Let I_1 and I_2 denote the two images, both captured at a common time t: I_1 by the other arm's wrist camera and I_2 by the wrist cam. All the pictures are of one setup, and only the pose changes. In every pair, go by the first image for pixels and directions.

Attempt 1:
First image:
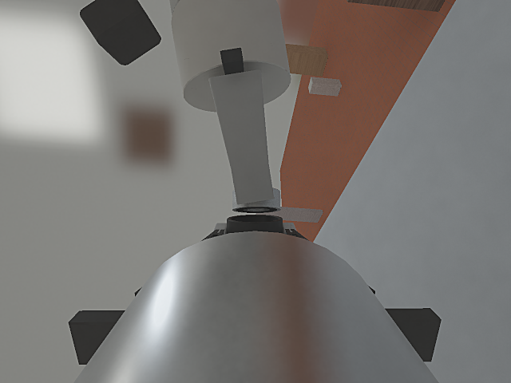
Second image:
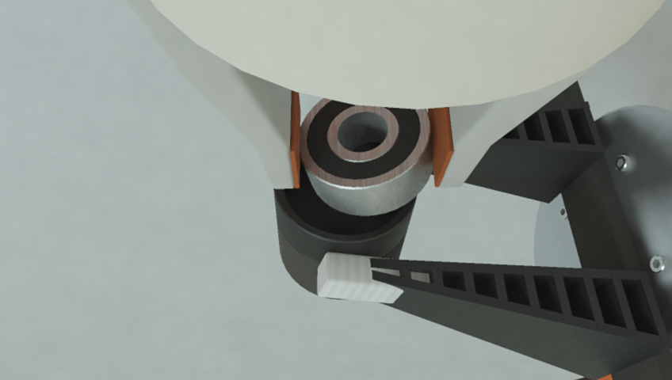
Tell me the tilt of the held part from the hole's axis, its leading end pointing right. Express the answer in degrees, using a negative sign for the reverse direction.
+0.2

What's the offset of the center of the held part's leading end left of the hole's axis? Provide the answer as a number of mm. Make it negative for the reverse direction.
-1
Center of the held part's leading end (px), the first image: [256, 210]
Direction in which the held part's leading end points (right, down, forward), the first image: [0.01, 0.98, -0.21]

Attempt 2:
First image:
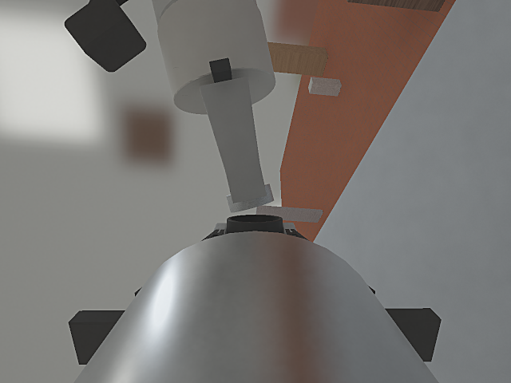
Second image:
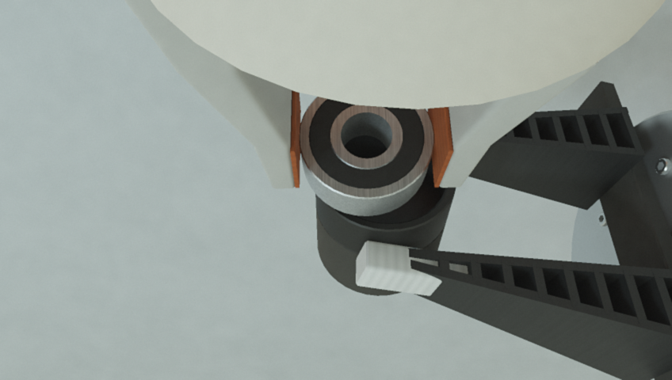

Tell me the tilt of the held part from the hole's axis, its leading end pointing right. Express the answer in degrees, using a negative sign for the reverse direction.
+15.4

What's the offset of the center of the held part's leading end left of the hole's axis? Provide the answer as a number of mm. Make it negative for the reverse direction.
+2
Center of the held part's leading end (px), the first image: [252, 206]
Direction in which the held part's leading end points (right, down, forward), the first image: [0.27, 0.96, 0.02]

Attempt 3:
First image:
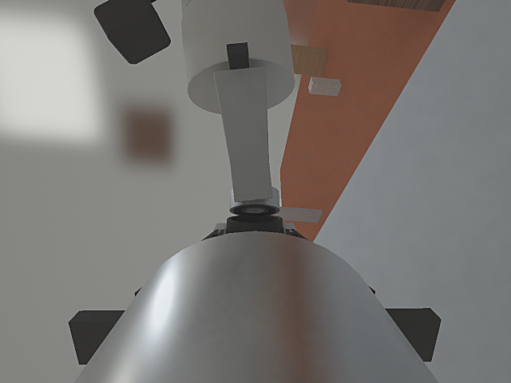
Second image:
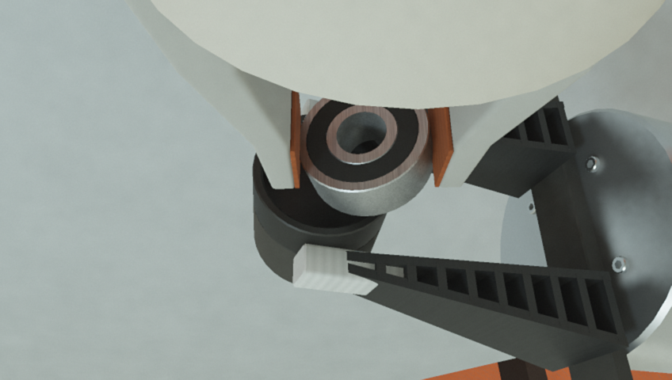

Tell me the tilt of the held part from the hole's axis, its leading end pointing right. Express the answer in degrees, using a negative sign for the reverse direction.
0.0

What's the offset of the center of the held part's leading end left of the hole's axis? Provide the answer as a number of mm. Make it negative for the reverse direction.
0
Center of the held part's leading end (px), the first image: [254, 210]
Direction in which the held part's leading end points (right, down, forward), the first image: [0.01, 0.94, -0.33]
